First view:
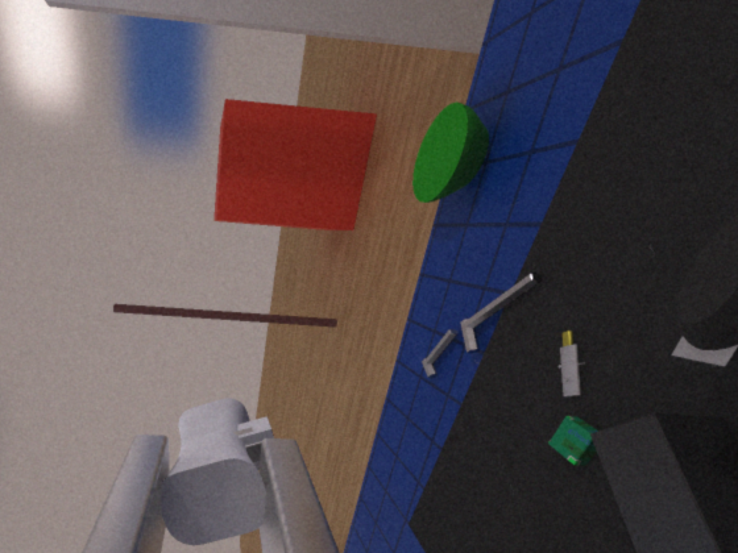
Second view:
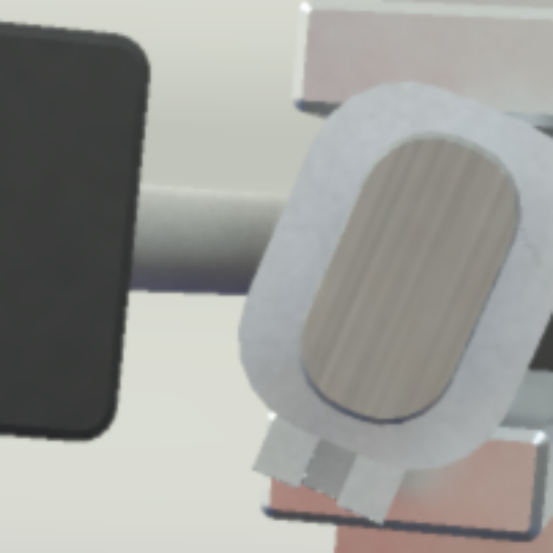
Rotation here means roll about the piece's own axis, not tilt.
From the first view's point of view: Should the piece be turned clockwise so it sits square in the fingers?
yes
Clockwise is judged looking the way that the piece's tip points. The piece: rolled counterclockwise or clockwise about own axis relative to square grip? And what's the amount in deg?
counterclockwise, 19°
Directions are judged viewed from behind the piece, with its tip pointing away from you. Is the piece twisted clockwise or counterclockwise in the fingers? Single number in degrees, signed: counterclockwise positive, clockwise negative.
19
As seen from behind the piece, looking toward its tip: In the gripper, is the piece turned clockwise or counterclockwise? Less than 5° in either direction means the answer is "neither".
counterclockwise
